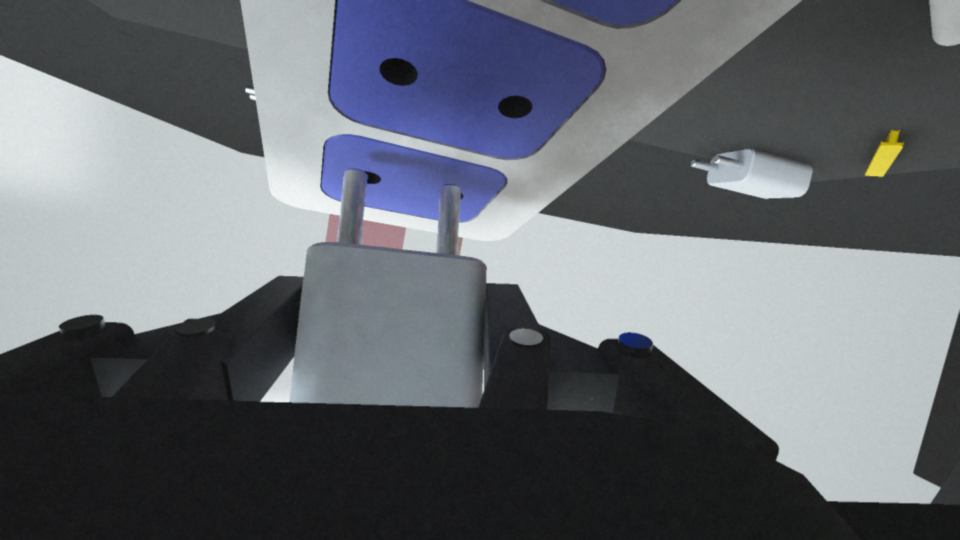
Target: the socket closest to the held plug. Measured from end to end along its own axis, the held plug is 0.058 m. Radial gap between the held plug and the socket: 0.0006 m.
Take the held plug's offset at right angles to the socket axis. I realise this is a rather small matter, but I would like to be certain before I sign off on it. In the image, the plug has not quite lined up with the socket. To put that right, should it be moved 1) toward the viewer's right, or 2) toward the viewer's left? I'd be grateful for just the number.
1

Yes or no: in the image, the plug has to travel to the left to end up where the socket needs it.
No

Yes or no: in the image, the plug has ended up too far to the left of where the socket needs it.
Yes

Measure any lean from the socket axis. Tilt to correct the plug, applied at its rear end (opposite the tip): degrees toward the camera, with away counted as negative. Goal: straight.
7°

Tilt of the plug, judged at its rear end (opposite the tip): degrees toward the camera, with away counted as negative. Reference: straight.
-7°

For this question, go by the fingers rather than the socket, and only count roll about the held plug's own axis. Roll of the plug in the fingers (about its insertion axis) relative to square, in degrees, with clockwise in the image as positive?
17°

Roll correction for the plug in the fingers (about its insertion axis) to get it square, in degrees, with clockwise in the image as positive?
-17°

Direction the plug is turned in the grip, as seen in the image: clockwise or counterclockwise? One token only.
clockwise

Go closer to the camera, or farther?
Farther.

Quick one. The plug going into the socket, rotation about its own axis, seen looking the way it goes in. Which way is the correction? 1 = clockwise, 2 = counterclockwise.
1
